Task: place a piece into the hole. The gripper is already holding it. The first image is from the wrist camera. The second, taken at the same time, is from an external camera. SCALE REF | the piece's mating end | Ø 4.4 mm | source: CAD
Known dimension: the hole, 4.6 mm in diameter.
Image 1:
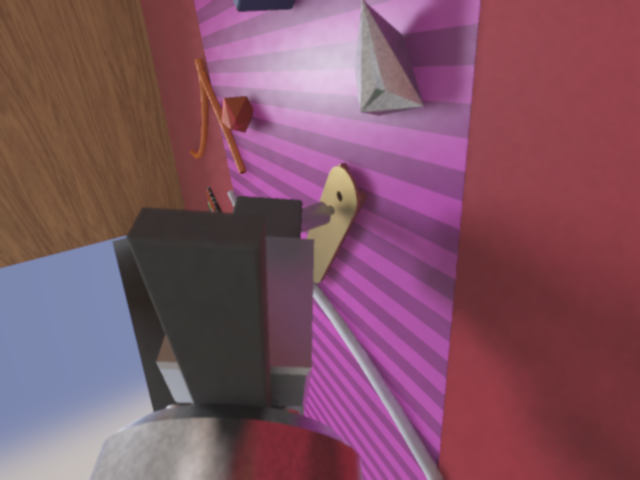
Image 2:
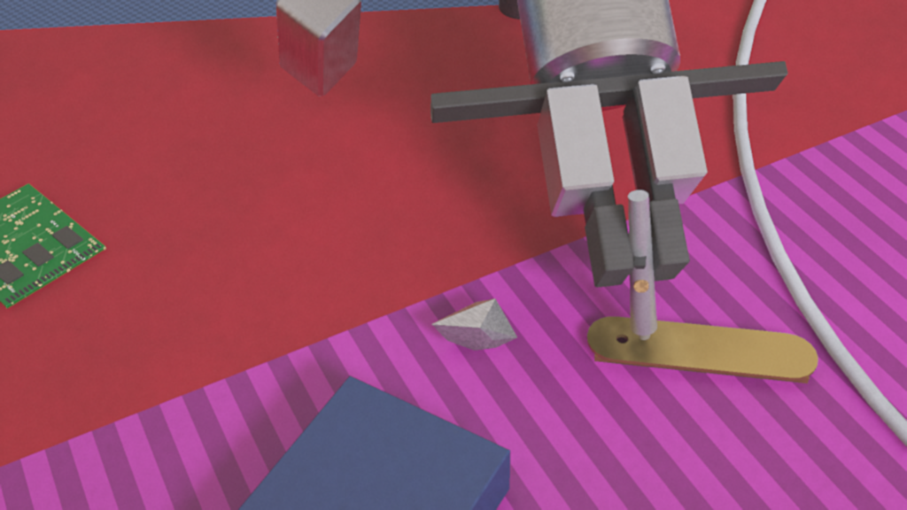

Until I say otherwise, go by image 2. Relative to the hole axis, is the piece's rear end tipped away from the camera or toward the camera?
away

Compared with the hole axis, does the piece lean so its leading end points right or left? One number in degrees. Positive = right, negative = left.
8

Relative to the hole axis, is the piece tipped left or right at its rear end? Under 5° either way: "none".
left

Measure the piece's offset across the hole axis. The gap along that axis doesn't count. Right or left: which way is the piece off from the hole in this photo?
It's off to the right.

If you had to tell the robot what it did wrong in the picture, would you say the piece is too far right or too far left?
I'd say it's too far right.

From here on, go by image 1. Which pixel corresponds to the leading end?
(331, 209)

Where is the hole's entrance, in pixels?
(339, 196)

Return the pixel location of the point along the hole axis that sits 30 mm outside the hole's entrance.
(271, 215)

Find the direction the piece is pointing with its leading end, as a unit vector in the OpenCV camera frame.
[0.77, -0.32, 0.55]

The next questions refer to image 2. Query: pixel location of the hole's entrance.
(622, 338)

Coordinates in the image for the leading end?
(644, 336)

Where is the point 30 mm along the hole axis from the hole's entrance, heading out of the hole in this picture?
(630, 283)

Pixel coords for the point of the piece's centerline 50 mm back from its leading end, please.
(639, 227)

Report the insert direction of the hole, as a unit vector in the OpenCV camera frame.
[0.02, 0.71, 0.70]

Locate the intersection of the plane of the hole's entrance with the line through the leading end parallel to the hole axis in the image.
(643, 339)

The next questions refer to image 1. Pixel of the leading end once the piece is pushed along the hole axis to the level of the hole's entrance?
(335, 208)

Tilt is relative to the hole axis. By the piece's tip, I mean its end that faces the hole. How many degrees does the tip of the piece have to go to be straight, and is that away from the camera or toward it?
11°, toward the camera

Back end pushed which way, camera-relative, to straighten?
Away from the camera.

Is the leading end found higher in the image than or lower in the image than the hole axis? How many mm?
lower, 4.5 mm

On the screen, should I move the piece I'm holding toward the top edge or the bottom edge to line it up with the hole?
top
